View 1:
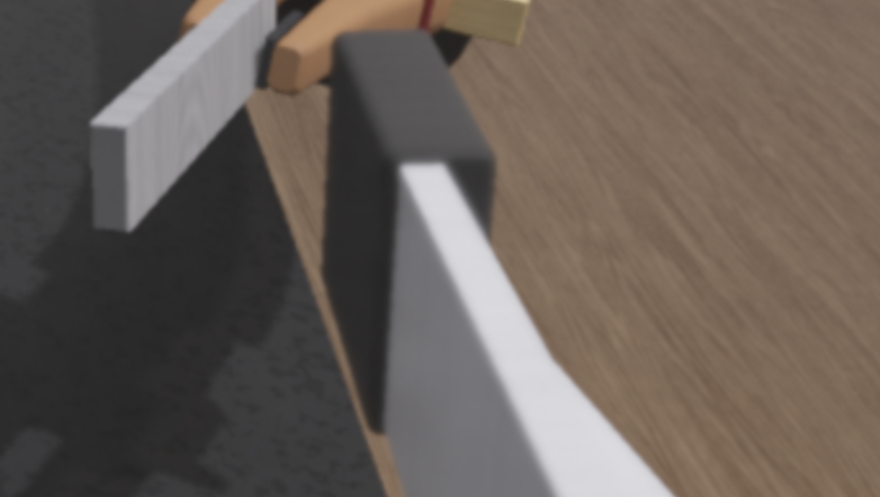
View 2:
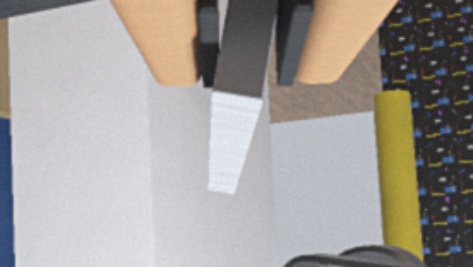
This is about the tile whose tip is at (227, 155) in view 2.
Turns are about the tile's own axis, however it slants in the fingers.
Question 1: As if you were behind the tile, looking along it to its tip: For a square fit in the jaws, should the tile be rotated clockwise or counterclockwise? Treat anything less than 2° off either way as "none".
Counterclockwise
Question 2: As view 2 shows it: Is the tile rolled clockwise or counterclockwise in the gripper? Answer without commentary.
Clockwise
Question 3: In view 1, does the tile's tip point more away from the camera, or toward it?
Toward
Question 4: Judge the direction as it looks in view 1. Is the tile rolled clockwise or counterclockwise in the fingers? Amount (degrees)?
11° counterclockwise
